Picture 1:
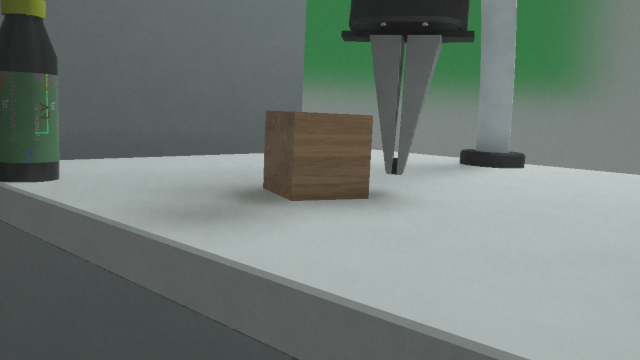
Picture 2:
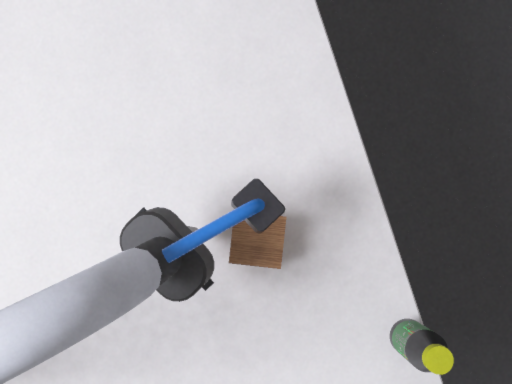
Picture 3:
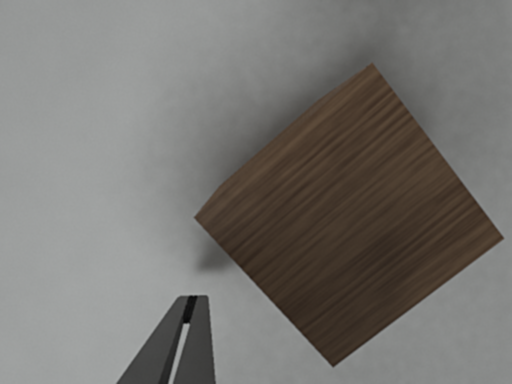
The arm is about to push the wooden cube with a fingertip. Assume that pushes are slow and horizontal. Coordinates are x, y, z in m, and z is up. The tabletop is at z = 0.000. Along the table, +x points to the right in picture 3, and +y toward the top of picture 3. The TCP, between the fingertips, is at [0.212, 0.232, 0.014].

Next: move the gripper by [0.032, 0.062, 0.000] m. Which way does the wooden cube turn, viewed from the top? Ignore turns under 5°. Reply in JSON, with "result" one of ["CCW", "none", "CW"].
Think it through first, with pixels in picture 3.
The push goes from [193, 298] to [261, 166].
In picture 3, it goes mostly up.
The center of mass is at [324, 205]. Projected to the push's height, it's at [314, 197].
The push's line passes left of the center of mass.
Pushing up, left of the center of mass, turns it clockwise.
Answer: {"result": "CW"}
